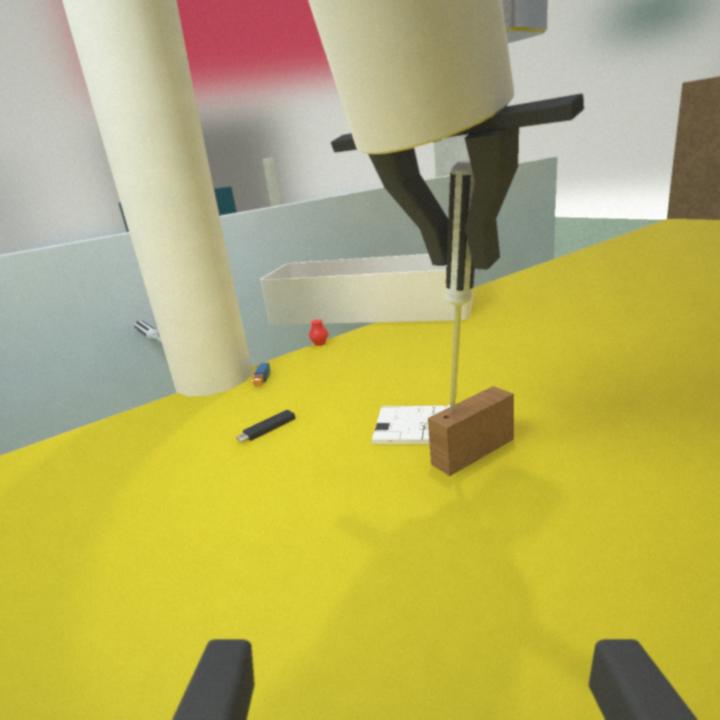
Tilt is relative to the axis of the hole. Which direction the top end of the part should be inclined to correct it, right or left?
It should be inclined to the left.
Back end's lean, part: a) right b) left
a
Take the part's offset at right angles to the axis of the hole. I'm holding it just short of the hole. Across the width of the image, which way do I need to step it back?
To the left.
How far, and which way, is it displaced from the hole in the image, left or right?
3.6 mm right
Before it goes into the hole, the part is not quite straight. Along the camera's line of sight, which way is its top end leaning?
Toward the camera
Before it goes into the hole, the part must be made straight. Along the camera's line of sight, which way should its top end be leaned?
Away from the camera
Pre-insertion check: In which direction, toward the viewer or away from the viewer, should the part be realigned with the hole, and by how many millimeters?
Toward the viewer, 3.8 mm
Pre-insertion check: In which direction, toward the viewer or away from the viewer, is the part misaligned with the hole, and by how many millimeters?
Away from the viewer, 3.8 mm
